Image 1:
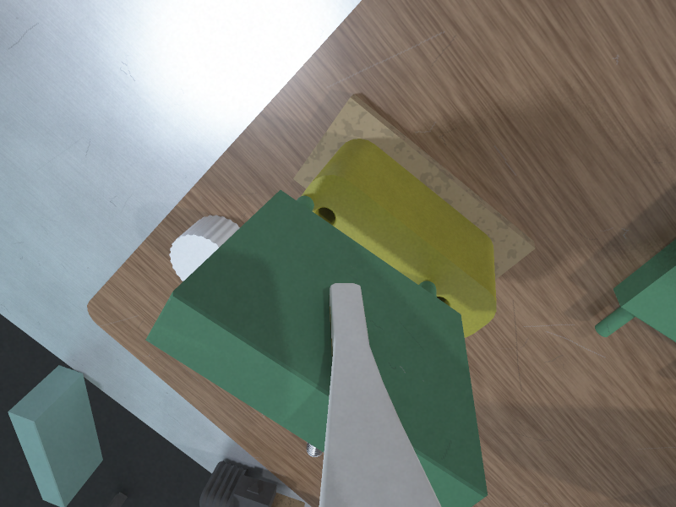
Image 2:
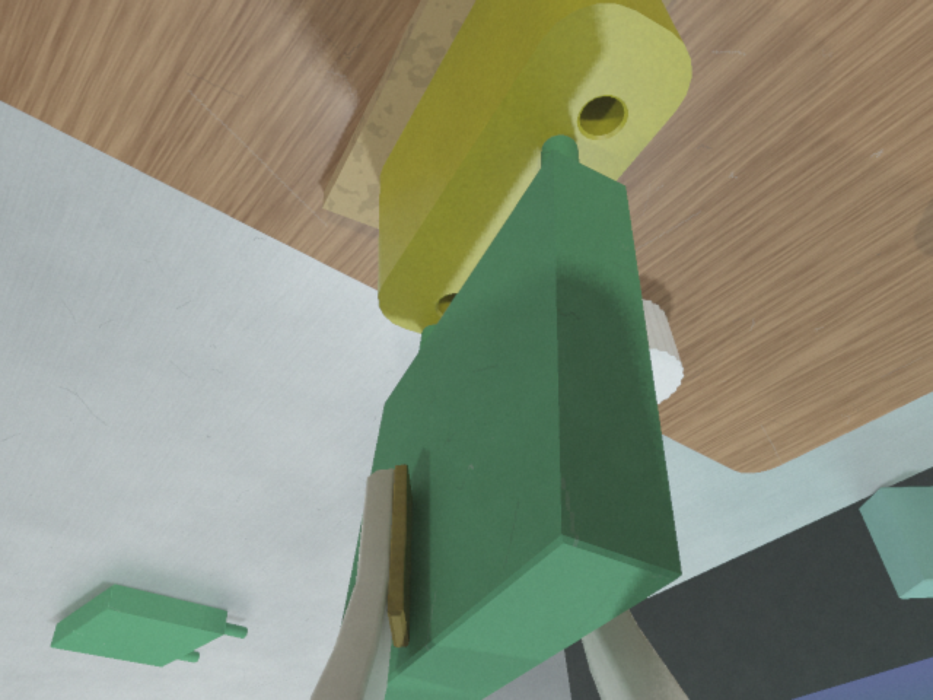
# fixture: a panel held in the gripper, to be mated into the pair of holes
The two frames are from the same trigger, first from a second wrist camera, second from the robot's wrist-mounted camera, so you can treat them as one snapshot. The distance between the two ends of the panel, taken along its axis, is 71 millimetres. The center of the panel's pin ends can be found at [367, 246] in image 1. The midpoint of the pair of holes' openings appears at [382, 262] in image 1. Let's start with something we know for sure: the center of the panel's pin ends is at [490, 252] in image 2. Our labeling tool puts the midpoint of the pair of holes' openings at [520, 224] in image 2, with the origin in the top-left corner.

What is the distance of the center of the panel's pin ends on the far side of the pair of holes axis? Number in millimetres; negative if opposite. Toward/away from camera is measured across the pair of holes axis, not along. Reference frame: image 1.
-3.9
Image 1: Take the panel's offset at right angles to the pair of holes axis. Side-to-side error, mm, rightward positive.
-6.1 mm
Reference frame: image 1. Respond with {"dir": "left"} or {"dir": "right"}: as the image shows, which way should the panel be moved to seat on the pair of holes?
{"dir": "right"}
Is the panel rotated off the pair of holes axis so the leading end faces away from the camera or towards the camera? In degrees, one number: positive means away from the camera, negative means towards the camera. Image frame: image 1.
9
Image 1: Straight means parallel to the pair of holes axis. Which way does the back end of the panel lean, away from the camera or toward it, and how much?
Toward the camera, 9 degrees.
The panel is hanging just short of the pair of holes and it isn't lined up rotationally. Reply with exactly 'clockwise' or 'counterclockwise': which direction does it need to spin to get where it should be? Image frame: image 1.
clockwise
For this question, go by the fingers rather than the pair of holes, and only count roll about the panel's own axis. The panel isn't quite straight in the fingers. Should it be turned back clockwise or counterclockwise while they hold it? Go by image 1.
It should be turned back counterclockwise, 29 degrees.
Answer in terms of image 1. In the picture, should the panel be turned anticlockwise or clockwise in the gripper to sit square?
anticlockwise
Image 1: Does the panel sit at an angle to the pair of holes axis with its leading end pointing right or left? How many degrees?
left, 3 deg
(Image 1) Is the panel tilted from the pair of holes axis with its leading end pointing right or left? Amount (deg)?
left, 3 deg
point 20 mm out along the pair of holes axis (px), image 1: [369, 301]
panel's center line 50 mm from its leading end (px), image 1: [339, 343]
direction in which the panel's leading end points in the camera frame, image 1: [0.17, -0.40, 0.90]
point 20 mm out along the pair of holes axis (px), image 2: [535, 312]
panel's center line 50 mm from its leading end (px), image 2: [471, 503]
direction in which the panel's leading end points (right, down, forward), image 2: [0.07, -0.72, 0.70]
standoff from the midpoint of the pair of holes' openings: 0.7 mm
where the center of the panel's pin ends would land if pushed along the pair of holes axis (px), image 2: [490, 249]
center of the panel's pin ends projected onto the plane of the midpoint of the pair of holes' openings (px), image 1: [367, 245]
